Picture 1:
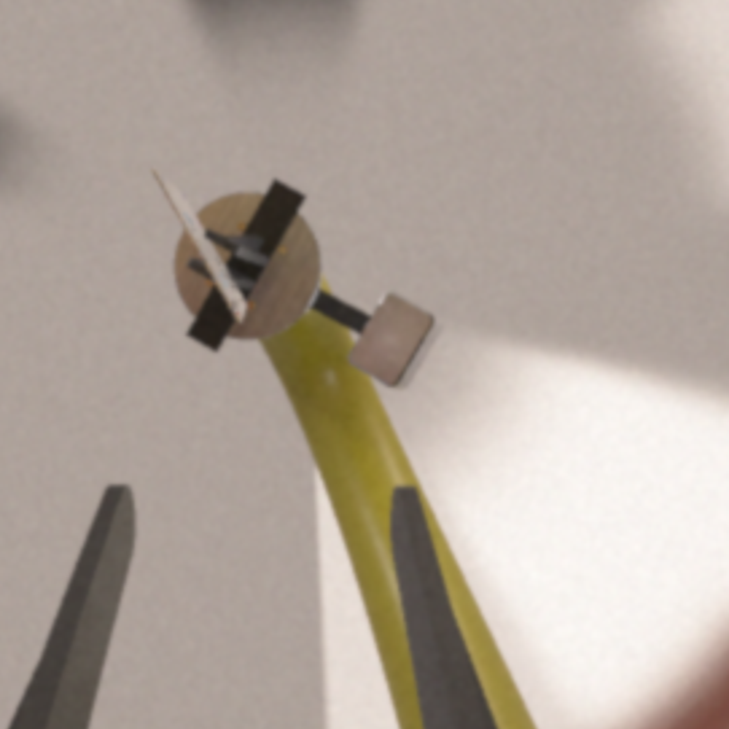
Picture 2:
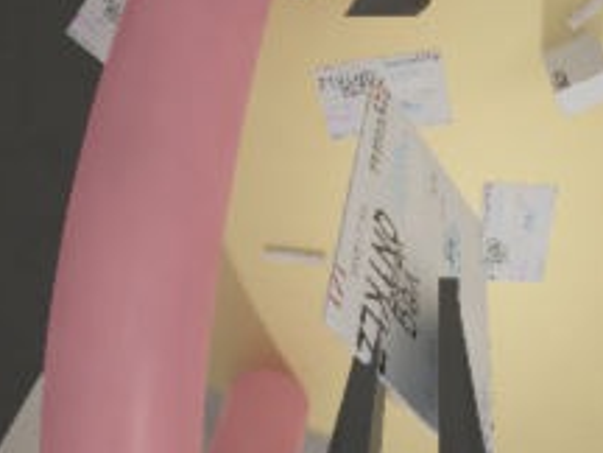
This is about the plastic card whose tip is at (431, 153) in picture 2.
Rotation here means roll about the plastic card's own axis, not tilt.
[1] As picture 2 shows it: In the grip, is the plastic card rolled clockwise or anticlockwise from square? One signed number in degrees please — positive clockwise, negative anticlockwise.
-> -31
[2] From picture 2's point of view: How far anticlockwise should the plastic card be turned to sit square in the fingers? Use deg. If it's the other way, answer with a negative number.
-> -31
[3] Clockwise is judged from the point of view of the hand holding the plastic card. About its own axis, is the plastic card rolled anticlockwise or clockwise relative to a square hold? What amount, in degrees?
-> 31 degrees anticlockwise
